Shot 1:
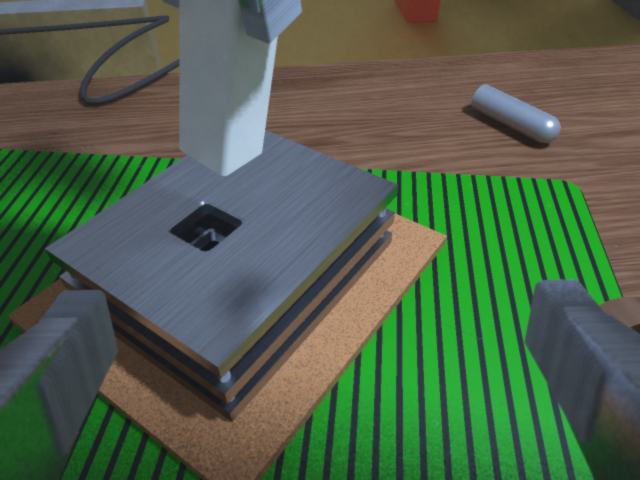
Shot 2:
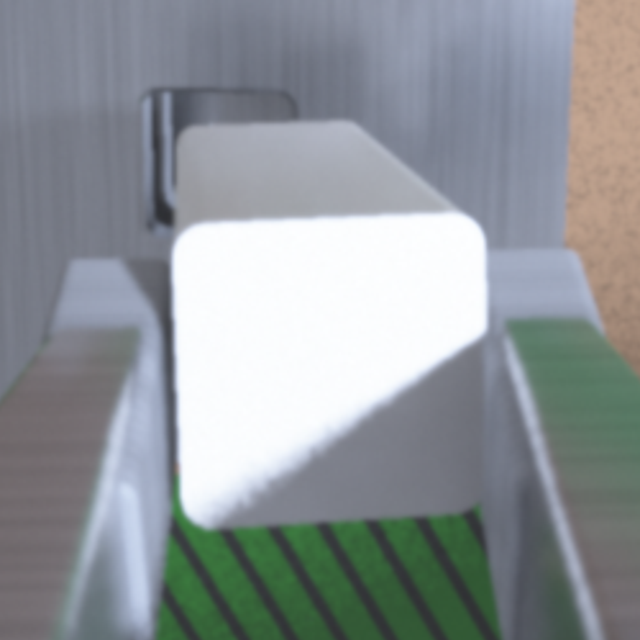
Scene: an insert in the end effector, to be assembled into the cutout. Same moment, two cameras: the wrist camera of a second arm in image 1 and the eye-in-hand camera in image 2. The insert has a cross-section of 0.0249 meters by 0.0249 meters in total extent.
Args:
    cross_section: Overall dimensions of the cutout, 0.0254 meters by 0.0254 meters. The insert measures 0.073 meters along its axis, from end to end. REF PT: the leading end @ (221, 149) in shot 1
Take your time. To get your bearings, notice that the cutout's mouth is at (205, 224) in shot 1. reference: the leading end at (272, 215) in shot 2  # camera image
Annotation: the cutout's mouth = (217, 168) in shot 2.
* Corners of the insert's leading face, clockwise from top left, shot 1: (176, 147), (219, 124), (264, 151), (224, 177)
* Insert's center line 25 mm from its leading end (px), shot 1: (225, 95)
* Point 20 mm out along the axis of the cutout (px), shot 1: (198, 191)
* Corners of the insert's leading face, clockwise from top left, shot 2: (176, 126), (362, 120), (366, 302), (182, 310)
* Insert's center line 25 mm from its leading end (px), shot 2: (287, 252)
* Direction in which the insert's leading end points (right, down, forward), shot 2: [-0.10, -0.12, 0.99]
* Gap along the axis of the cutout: 45.5 mm
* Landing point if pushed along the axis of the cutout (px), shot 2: (301, 144)
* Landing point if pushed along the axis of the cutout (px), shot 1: (234, 231)
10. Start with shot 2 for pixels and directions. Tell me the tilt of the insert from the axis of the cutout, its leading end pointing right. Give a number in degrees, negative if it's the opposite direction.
-10
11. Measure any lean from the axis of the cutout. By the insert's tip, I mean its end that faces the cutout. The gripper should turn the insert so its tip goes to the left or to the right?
So the tip goes to the right.
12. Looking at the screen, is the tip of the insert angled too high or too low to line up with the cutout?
Too low
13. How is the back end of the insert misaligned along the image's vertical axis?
Tilted up
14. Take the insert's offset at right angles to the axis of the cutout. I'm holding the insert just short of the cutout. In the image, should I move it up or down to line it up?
down
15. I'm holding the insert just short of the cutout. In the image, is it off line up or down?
up
